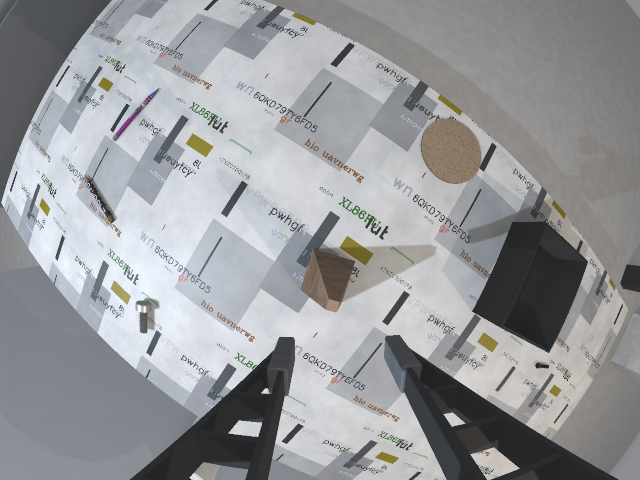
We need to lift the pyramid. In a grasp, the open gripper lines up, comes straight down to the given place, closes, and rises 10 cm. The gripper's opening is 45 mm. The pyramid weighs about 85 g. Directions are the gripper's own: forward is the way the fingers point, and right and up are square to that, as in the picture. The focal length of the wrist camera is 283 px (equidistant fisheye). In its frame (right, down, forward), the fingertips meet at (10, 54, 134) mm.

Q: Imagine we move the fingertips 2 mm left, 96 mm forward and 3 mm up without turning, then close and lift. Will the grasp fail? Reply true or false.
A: false

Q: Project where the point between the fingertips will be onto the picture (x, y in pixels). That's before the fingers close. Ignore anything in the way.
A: (329, 296)

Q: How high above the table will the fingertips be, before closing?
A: 104 mm
